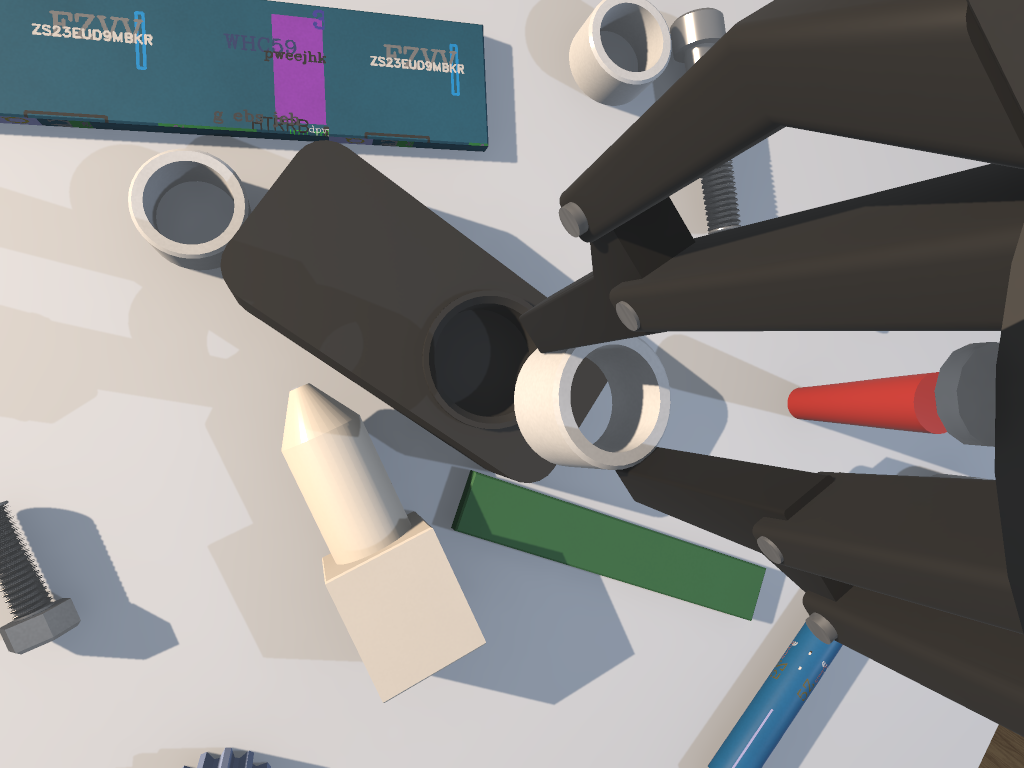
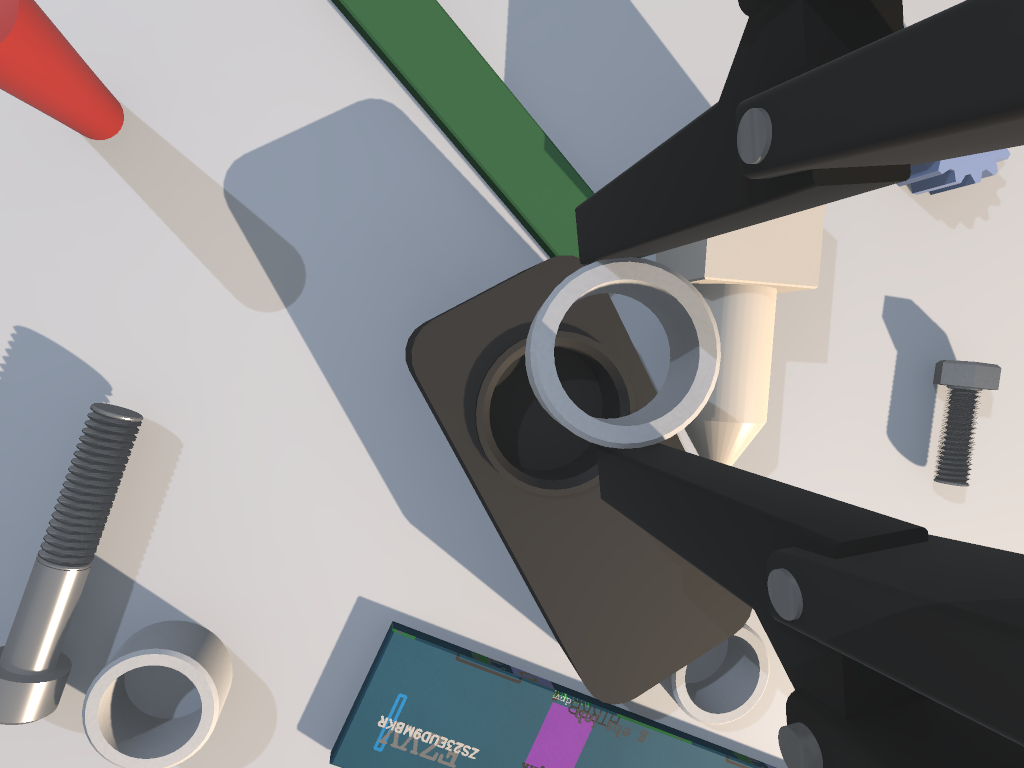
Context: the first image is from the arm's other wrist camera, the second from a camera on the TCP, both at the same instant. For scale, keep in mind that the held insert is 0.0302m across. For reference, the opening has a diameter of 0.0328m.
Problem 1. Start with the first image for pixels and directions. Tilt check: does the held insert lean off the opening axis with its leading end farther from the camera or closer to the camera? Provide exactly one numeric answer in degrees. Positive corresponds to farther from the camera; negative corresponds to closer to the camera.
-10
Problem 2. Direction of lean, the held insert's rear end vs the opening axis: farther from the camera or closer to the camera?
Farther
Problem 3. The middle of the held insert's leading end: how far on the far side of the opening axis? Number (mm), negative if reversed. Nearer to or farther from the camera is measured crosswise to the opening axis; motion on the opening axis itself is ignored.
7
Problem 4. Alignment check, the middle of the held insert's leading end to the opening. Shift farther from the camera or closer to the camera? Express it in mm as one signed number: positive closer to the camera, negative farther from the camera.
7
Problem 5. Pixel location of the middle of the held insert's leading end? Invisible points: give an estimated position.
(571, 401)
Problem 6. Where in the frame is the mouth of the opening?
(492, 359)
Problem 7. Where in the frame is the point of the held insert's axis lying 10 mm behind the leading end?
(595, 400)
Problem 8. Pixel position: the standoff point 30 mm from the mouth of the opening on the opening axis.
(524, 352)
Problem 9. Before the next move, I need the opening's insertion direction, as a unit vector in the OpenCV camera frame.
[-0.29, 0.02, 0.96]
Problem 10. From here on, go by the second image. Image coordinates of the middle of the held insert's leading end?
(607, 356)
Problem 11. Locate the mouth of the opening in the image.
(558, 414)
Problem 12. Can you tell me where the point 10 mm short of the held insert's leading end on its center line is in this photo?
(617, 354)
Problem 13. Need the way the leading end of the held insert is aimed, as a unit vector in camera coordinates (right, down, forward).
[-0.03, -0.02, 1.00]
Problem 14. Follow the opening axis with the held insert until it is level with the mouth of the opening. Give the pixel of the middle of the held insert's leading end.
(552, 352)
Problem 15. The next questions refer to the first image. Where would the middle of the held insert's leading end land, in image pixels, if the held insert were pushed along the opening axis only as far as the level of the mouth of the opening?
(520, 402)
